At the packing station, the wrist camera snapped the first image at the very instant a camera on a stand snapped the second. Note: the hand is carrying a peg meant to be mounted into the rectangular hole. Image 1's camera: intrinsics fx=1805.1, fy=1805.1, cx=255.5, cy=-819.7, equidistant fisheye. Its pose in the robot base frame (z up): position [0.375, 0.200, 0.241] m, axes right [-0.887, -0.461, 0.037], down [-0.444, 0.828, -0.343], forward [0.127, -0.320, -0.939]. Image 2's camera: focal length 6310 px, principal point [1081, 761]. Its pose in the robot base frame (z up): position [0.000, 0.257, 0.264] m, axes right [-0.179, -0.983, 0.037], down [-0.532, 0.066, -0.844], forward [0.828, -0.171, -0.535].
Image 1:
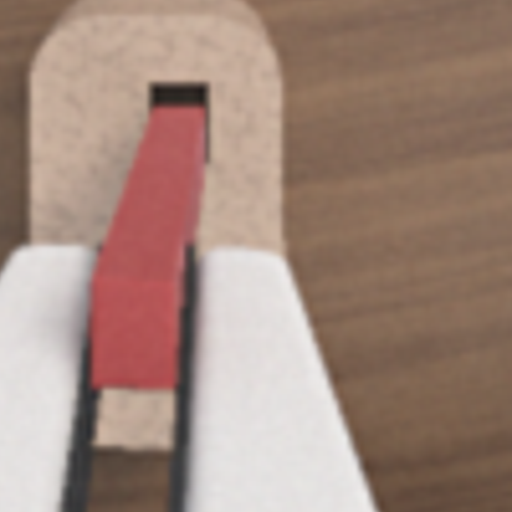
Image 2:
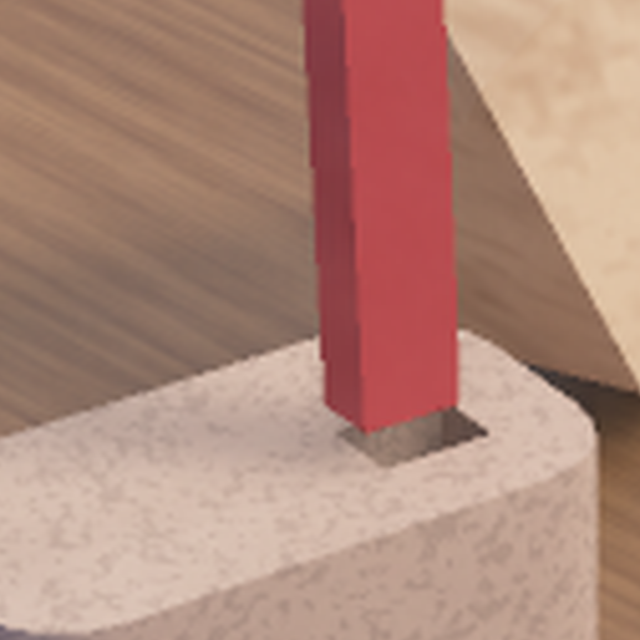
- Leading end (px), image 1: [179, 142]
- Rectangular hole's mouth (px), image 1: [179, 123]
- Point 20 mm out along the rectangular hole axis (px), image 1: [177, 161]
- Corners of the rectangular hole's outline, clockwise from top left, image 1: [147, 82], [209, 82], [210, 163], [148, 163]
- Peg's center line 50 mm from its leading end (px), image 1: [149, 265]
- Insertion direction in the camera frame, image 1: [-0.04, 0.34, 0.94]
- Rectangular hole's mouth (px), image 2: [413, 433]
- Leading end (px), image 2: [392, 407]
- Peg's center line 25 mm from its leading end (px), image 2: [376, 55]
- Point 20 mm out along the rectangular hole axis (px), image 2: [406, 159]
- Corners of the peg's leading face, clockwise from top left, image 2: [323, 408], [419, 377], [461, 406], [364, 437]
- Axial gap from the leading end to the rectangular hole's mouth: 2 mm
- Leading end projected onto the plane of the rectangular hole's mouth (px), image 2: [393, 439]
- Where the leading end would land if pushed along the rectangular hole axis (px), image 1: [179, 138]

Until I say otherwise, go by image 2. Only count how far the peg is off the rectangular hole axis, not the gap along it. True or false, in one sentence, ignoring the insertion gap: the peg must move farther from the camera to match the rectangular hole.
True, it must move farther from the camera.

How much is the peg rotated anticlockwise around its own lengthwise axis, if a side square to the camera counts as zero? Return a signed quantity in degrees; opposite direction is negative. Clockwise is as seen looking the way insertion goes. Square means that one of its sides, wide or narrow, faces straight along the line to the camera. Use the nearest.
31
